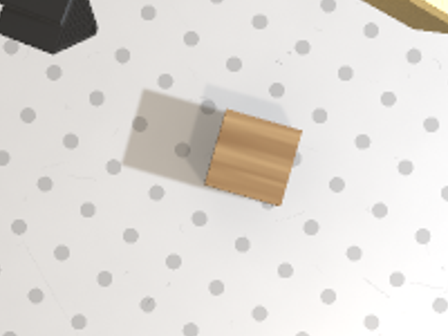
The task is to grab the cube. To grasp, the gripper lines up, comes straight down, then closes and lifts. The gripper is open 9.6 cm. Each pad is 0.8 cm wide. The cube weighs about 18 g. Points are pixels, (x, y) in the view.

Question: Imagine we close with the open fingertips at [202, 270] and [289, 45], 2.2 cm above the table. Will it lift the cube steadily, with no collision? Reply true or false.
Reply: true
